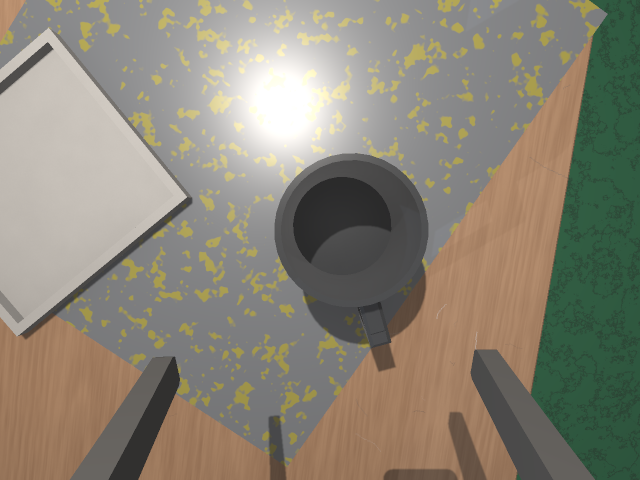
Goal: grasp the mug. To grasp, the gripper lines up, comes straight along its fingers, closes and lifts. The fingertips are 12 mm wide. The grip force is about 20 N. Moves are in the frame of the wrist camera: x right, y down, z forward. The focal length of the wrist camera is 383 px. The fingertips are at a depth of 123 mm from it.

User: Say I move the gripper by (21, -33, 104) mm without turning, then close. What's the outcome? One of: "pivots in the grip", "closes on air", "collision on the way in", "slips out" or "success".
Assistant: success

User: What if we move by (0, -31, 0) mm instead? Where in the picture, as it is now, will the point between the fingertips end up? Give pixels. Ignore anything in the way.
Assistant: (324, 268)

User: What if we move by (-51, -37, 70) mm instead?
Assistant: (221, 246)

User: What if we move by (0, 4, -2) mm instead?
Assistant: (324, 379)

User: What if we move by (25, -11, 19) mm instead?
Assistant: (391, 318)

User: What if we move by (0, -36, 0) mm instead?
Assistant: (324, 253)

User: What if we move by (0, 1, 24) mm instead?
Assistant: (324, 346)

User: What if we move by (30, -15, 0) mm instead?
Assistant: (417, 318)

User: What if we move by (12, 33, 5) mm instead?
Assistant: (359, 459)
